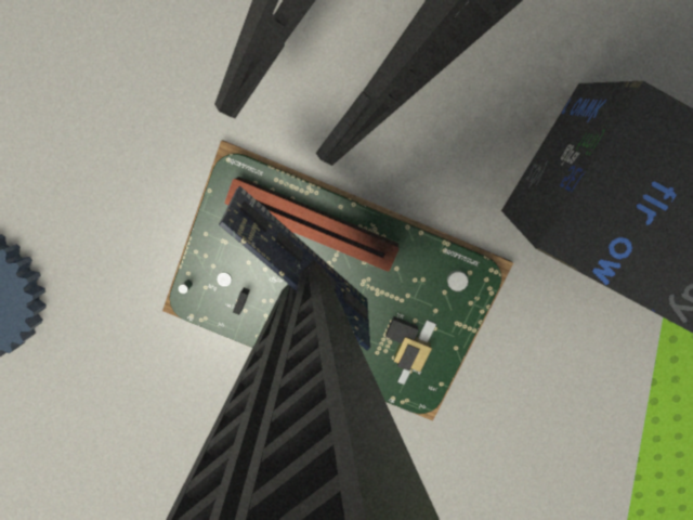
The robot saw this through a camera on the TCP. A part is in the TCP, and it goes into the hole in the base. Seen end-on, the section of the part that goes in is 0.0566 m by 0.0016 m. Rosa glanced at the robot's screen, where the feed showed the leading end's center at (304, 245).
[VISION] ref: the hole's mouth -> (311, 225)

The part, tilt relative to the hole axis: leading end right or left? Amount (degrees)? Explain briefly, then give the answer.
Leading end at (304, 245)
10 mm back along its center line: (302, 259)
If it were straight, that would be at (300, 253)
The difference has a component of 2.2 px right
At about 3.22 px/mm, that's 2.2 / 3.22 = 0.7 mm
Its back end leans asin(0.7 / 10) = 4° that way, so its leading end points left
Answer: Left, 4°

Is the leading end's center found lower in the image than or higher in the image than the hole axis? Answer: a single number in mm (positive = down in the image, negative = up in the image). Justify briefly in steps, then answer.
Leading end at (304, 245), hole at (311, 225)
Gap along the axis ≈ 24.9 mm
Pushed straight in, it lands at (314, 229)
Its miss has a component of 3.3 px down in the image
Scale that way ≈ 2.7 px/mm
Offset = 3.3 / 2.7 = 1.2 mm
Answer: 1.2

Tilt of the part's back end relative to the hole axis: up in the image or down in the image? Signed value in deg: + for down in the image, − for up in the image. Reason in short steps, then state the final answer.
Leading end at (304, 245)
10 mm back along its center line: (302, 259)
If it were straight, that would be at (300, 253)
The difference has a component of 5.4 px down in the image
At about 3.13 px/mm, that's 5.4 / 3.13 = 1.7 mm
Its back end leans asin(1.7 / 10) = 10° that way, so its leading end points up in the image
Answer: 10

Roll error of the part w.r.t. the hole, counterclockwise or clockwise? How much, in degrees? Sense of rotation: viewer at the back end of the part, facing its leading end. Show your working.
Across its leading end, its midline runs from (240, 188) to (364, 298)
Matched to the hole, that would run from (223, 216) to (382, 274)
So it's rolled about 23° clockwise
Answer: Clockwise, 23°
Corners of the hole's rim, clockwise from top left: (240, 192), (384, 253), (382, 258), (238, 198)
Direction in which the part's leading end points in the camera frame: [0.00, -0.43, 0.90]
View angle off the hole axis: 14°
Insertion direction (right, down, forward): [0.07, -0.27, 0.96]
